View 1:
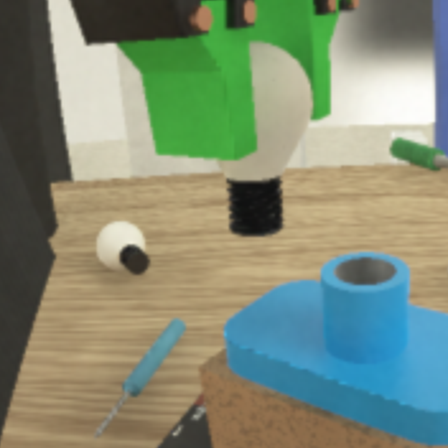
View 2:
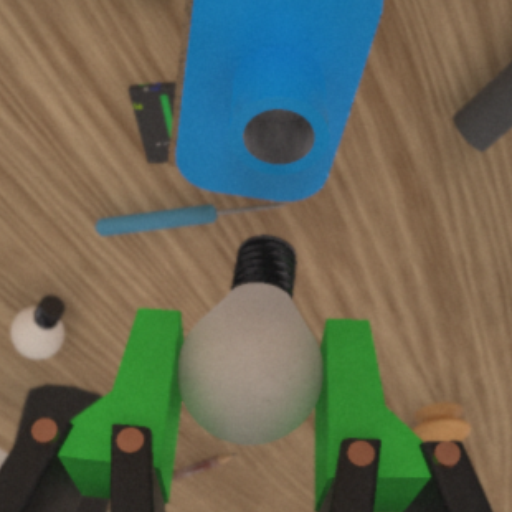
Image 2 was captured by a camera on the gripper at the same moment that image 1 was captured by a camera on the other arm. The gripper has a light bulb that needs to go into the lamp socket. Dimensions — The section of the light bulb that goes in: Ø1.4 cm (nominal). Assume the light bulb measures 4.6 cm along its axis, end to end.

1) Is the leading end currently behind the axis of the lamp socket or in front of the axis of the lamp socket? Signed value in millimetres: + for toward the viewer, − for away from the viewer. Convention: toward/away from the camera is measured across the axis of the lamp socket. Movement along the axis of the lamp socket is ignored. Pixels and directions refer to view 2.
-29

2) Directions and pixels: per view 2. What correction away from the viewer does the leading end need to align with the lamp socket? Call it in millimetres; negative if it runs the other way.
-29

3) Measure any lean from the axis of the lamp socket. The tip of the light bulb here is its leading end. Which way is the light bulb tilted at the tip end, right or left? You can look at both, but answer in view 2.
Right

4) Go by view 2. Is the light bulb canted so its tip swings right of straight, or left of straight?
Right
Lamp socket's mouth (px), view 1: [365, 270]
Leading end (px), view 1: [256, 228]
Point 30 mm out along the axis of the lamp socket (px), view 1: [362, 144]
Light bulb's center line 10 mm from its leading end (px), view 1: [254, 189]
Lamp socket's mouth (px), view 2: [278, 137]
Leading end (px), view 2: [267, 253]
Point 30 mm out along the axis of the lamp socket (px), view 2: [276, 250]
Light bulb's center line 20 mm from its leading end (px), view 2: [257, 325]
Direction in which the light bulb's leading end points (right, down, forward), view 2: [0.16, -0.72, 0.67]
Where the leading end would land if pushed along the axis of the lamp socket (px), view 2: [268, 233]
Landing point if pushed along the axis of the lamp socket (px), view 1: [258, 251]

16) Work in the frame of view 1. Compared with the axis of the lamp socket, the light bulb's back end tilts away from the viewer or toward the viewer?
Away

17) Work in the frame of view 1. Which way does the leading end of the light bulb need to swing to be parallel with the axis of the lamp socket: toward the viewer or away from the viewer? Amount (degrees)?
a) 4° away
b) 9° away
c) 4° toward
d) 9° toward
a

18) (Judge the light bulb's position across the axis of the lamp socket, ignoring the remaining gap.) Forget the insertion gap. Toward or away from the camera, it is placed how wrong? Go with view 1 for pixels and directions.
Too far away from the camera

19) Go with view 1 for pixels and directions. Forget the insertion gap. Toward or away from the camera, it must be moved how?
Toward the camera
